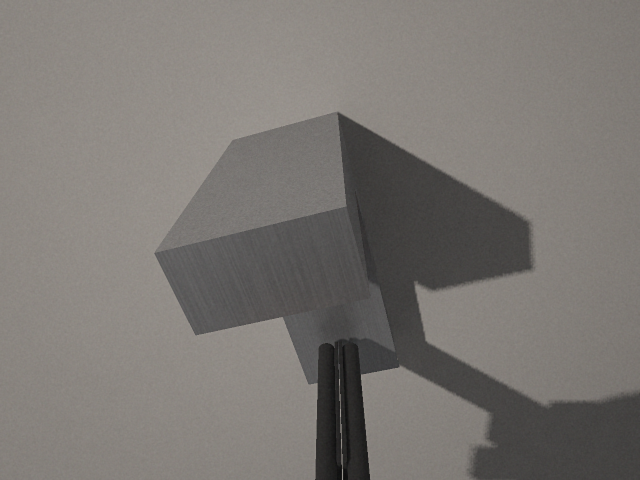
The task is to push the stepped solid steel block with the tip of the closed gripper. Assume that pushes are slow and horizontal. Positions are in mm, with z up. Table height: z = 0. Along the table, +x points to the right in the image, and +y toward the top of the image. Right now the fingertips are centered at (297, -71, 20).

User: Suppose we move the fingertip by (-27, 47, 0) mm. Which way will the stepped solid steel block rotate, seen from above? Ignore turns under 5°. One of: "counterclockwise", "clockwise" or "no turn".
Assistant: clockwise
